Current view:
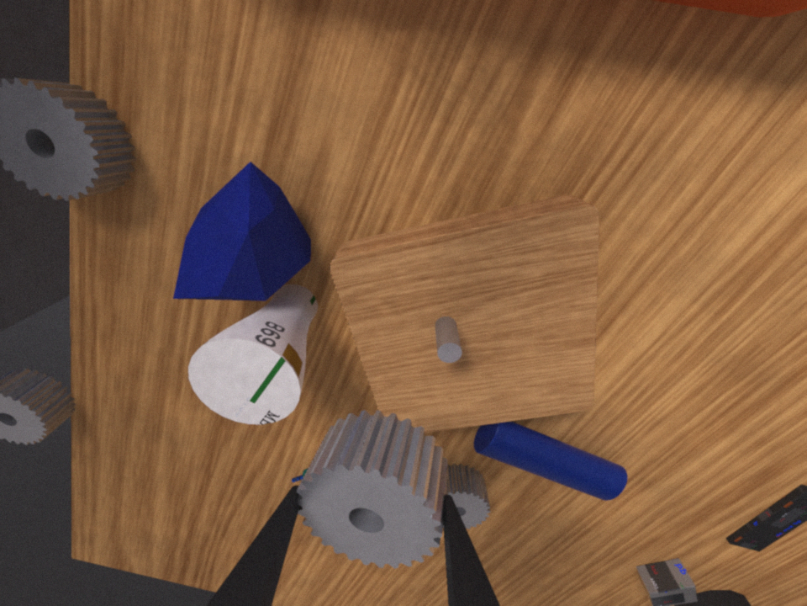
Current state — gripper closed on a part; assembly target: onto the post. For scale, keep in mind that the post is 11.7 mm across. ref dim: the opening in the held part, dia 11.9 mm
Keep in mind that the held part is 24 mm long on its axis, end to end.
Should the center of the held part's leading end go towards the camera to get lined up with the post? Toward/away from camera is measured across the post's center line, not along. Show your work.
Leading end at [384, 460], post at [449, 353]
Gap along the axis ≈ 48.0 mm
Pushed straight on, it lands at [391, 377]
Its miss has a component of 24.1 px away from the camera
Scale that way ≈ 1.63 px/mm
Offset = 24.1 / 1.63 = 14.8 mm
Answer: yes
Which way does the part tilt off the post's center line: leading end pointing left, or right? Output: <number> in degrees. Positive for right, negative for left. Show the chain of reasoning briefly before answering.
Leading end at [384, 460]
20 mm back along its center line: [369, 509]
If it were straight, that would be at [379, 513]
The difference has a component of 9.8 px left
At about 3.01 px/mm, that's 9.8 / 3.01 = 3.3 mm
Its back end leans asin(3.3 / 20) = 9° that way, so its leading end points right
Answer: 9
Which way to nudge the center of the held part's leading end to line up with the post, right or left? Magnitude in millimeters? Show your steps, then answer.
Leading end at [384, 460], post at [449, 353]
Gap along the axis ≈ 48.0 mm
Pushed straight on, it lands at [391, 377]
Its miss has a component of 58.5 px left
Scale that way ≈ 2.04 px/mm
Offset = 58.5 / 2.04 = 28.7 mm
Answer: 28.7 mm right
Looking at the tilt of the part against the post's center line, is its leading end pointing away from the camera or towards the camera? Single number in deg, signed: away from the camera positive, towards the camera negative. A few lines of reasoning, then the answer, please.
Leading end at [384, 460]
20 mm back along its center line: [369, 509]
If it were straight, that would be at [379, 513]
The difference has a component of 2.3 px towards the camera
At about 1.85 px/mm, that's 2.3 / 1.85 = 1.2 mm
Its back end leans asin(1.2 / 20) = 3° that way, so its leading end points away from the camera
Answer: 3
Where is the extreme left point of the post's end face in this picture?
[437, 353]
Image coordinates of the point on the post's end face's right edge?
[461, 352]
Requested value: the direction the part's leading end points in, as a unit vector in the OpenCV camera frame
[0.19, -0.41, 0.89]
